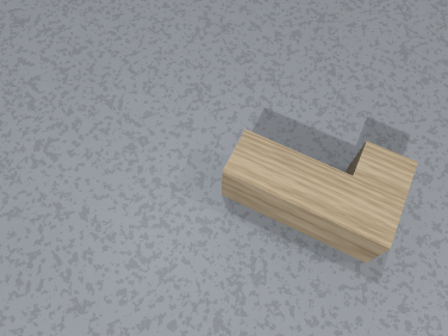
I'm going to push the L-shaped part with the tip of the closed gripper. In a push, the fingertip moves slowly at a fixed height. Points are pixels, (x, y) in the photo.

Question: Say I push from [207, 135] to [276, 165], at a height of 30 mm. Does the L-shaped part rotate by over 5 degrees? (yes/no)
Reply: no
